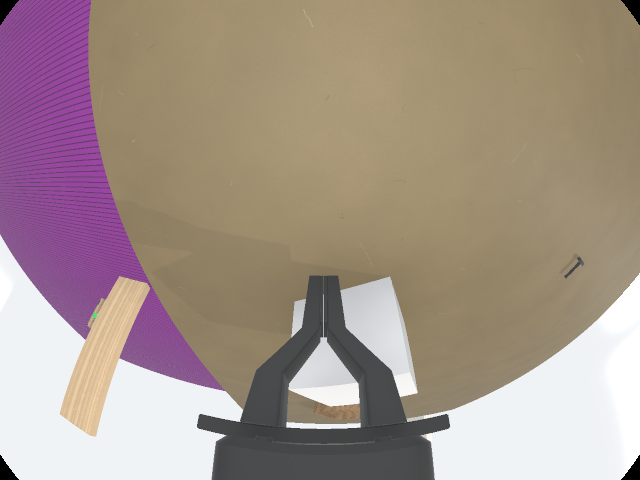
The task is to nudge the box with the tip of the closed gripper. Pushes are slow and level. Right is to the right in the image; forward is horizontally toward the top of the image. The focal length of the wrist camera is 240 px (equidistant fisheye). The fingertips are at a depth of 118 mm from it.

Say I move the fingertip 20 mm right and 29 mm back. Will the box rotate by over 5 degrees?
Yes
